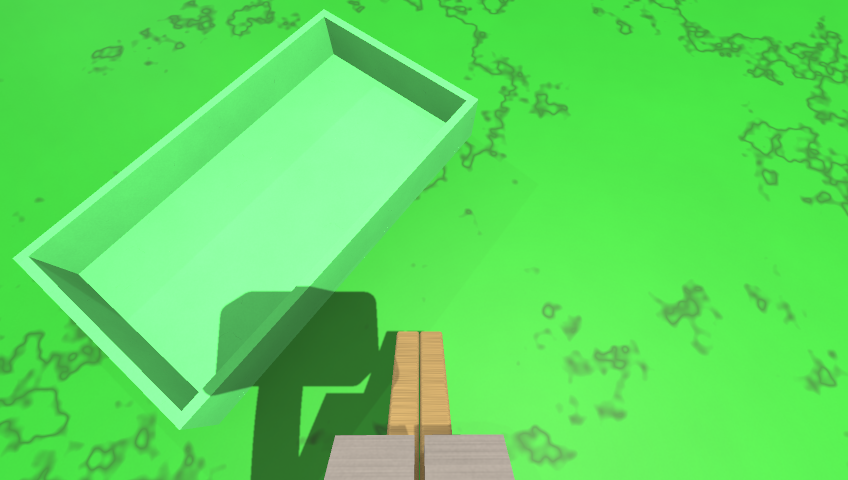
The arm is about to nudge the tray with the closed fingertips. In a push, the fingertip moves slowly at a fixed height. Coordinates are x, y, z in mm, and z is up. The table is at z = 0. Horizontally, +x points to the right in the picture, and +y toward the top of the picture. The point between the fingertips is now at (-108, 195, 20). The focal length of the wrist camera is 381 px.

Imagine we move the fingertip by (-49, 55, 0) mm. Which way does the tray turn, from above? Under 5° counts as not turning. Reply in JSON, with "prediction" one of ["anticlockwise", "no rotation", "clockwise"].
{"prediction": "no rotation"}

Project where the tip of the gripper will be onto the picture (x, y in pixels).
(305, 212)
